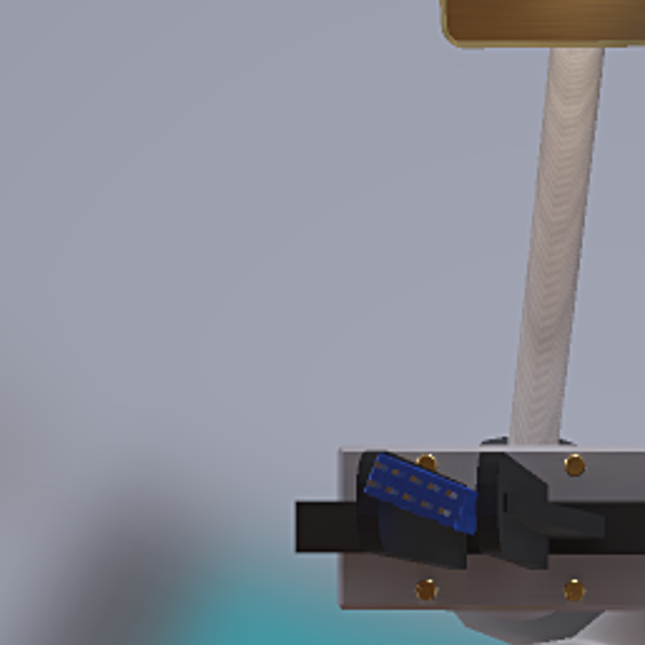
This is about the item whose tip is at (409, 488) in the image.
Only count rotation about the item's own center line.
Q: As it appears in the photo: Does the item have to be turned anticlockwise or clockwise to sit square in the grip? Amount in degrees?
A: Anticlockwise, 21 deg
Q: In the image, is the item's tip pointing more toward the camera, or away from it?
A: Toward
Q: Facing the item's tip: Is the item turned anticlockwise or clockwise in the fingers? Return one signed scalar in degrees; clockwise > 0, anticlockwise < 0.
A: 21
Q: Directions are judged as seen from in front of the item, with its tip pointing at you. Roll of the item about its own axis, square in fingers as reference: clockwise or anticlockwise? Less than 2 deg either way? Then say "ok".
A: Clockwise
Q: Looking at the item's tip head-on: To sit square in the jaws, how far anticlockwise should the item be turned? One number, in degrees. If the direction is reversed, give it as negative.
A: 21
